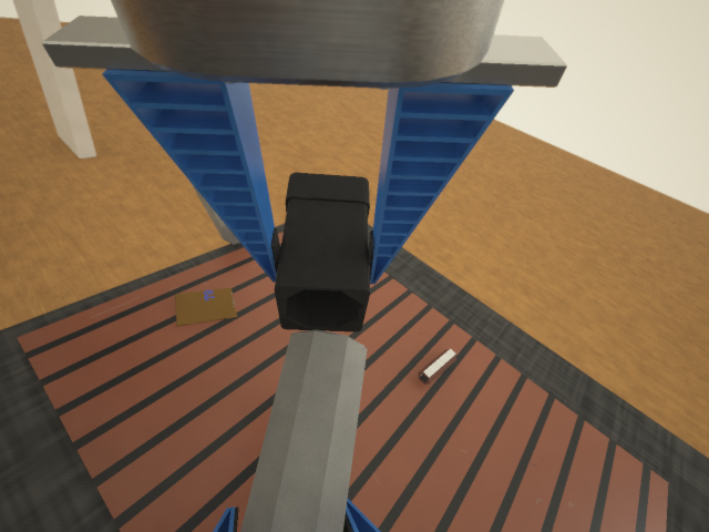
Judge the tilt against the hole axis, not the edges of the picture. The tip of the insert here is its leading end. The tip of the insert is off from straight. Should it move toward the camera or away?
away
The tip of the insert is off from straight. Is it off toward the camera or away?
toward
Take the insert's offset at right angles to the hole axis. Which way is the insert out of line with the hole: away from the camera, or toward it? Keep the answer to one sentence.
It is out of line away from the camera.
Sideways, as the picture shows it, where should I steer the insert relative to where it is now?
Further left
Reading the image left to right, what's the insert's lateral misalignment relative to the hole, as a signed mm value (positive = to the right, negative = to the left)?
+4 mm
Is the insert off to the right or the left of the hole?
It's off to the right.
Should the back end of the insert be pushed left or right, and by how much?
Right, 8°
